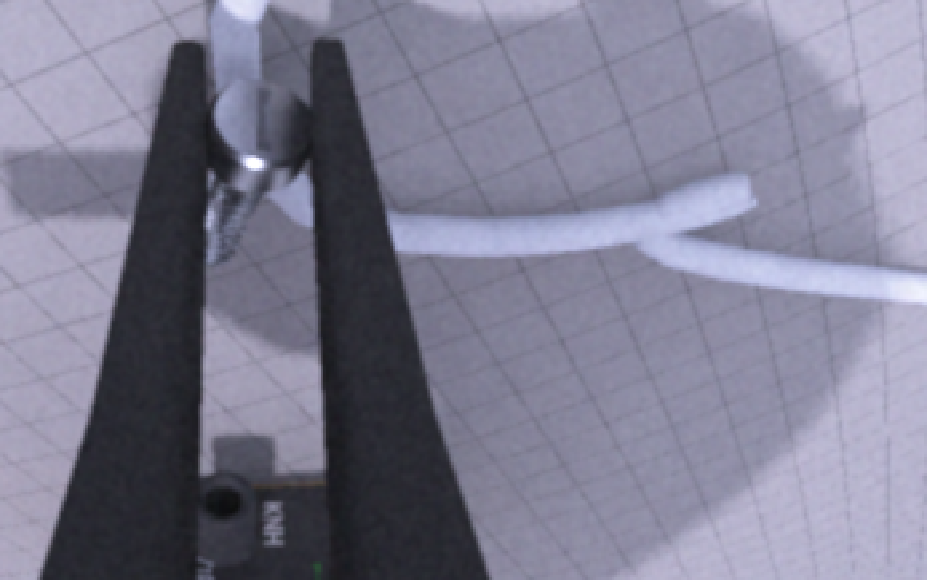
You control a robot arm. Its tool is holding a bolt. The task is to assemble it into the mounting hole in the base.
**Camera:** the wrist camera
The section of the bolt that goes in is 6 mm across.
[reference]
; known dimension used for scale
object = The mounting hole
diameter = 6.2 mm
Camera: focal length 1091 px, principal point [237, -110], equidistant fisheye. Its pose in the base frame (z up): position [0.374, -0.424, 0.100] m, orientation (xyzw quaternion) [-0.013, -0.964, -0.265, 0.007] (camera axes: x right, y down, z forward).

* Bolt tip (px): [211, 246]
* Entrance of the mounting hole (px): [223, 498]
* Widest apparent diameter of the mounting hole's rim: 38 px
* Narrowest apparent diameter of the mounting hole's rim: 32 px
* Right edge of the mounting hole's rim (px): [242, 497]
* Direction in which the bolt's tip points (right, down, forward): [-0.22, 0.72, 0.66]
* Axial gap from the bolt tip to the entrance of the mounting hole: 64 mm
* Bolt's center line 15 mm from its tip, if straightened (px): [206, 159]
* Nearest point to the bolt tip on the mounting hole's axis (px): [206, 254]
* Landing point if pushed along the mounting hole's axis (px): [226, 491]
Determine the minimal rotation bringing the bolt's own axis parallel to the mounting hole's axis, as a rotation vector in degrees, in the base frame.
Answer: [11, 0, 14]
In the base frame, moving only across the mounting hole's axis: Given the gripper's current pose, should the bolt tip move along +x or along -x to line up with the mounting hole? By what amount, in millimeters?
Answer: 1 mm +x
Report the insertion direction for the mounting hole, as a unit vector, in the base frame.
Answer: [0.00, 1.00, 0.00]
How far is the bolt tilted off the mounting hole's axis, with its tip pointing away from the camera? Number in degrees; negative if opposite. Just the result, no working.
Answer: 12
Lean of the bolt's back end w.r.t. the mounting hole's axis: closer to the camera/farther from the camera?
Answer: Closer
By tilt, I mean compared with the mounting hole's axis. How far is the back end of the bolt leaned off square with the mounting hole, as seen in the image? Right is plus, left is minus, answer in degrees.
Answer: 13°
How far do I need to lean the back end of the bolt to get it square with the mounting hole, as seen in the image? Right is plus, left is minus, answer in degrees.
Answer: -13°
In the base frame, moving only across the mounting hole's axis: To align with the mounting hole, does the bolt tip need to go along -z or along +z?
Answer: +z
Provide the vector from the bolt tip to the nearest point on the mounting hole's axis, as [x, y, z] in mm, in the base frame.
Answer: [0.6, 0.0, 1.2]
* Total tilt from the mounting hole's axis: 18°
